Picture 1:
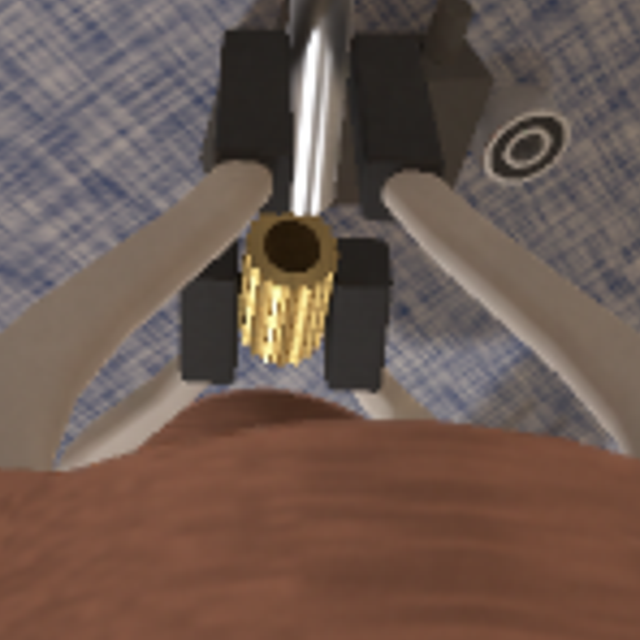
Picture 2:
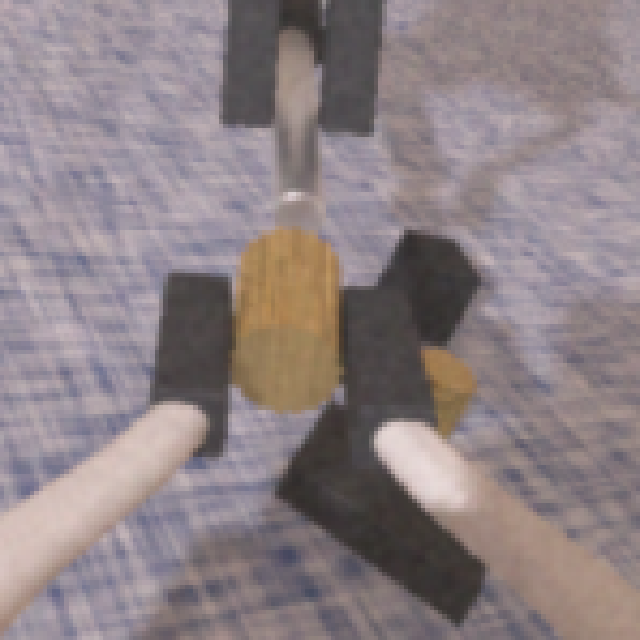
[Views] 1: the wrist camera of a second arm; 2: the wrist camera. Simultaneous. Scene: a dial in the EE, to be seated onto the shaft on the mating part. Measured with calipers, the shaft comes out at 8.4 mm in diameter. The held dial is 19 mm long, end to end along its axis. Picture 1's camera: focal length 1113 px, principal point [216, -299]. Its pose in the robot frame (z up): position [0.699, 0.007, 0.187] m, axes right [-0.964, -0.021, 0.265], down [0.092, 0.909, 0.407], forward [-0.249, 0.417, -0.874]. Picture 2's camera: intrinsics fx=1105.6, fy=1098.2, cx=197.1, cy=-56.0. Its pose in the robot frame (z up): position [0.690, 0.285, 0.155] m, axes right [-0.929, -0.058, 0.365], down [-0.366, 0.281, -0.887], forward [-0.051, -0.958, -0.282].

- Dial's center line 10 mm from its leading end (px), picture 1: [285, 286]
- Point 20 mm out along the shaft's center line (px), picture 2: [301, 301]
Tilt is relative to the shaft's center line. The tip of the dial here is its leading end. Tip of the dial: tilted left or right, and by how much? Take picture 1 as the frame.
Right by 2.8°
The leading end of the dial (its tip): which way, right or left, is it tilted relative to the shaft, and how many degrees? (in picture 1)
Right, 2.8°
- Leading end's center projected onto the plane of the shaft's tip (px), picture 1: [296, 189]
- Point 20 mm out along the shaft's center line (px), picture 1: [297, 286]
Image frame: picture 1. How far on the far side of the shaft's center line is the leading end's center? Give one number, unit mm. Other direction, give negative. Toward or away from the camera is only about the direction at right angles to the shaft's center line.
+0.5
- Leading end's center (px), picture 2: [290, 269]
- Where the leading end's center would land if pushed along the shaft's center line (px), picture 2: [288, 222]
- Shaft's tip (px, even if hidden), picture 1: [305, 193]
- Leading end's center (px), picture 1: [292, 246]
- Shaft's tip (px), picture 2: [298, 219]
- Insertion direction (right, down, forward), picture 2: [0.07, -0.30, 0.95]
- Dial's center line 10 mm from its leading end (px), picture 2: [287, 318]
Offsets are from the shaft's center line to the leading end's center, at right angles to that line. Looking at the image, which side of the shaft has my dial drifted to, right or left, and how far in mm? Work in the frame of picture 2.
Left, 1.3 mm
